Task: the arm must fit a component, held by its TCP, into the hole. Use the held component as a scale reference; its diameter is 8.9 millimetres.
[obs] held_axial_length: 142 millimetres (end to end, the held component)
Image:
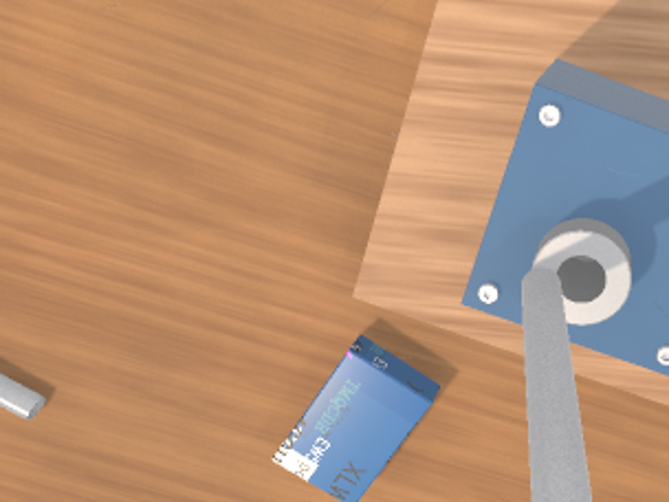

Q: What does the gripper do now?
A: Swing the component's tail end 9° left and 4° to the near side, pivoting on its leading end. Move the component 8.4 mm right and 2.8 mm to the near side. Then slide it straight in.
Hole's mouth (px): (581, 279)
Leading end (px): (541, 285)
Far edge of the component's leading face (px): (537, 303)
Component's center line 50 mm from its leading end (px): (553, 415)
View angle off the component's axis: 26°
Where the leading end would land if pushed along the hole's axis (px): (541, 282)
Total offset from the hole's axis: 8.9 mm
